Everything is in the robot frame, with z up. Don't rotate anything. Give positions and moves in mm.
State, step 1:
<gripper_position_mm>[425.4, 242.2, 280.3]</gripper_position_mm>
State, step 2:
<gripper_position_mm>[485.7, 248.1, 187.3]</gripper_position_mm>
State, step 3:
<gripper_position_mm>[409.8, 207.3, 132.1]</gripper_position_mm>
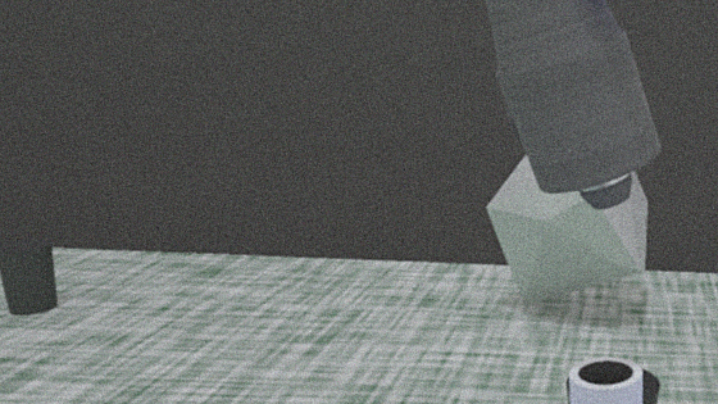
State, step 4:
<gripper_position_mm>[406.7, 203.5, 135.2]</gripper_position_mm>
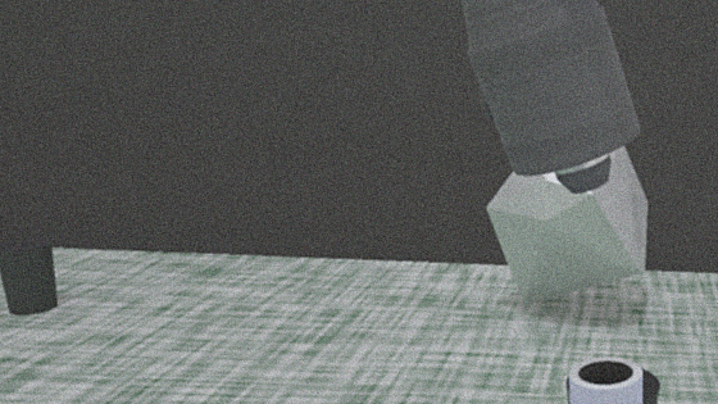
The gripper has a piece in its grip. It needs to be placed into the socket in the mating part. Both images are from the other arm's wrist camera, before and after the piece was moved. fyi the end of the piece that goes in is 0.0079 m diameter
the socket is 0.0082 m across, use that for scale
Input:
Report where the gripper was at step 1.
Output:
[425.4, 242.2, 280.3]
